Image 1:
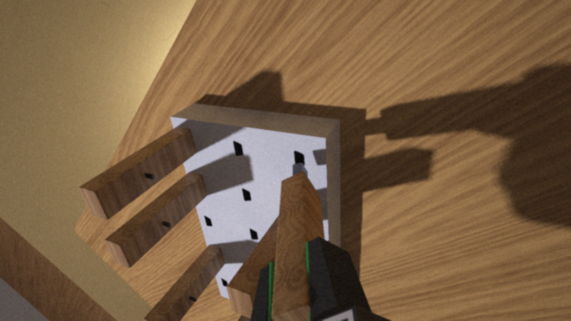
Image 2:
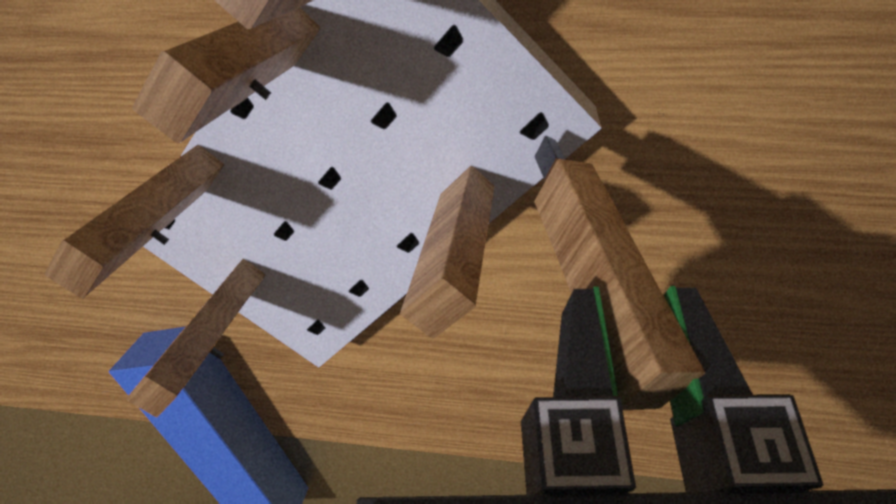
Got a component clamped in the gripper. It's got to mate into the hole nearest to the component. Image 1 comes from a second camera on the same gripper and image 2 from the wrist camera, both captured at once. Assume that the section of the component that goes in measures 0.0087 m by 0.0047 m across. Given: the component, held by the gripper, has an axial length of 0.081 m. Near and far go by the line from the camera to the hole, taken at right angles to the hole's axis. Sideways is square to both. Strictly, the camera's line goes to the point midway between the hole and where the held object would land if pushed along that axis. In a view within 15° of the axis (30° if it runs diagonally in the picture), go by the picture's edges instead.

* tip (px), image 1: (300, 169)
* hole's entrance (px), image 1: (299, 159)
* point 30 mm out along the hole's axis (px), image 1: (271, 192)
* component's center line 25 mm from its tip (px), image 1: (301, 201)
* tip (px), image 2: (545, 147)
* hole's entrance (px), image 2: (535, 127)
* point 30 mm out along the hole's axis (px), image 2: (535, 166)
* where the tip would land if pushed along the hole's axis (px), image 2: (545, 136)
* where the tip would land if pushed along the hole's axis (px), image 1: (307, 160)

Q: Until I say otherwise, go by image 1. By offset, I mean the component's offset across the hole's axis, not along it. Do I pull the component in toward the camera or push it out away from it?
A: Push it out away from the camera, 2.7 mm.

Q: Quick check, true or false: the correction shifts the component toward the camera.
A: False

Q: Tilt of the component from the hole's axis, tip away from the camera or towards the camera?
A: away

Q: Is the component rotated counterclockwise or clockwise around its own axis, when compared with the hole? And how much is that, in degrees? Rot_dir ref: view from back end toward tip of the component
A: 25° counterclockwise

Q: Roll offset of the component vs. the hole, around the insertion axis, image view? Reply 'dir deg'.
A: ccw 25

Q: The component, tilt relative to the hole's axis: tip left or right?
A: left

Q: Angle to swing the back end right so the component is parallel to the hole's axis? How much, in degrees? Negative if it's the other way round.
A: -19
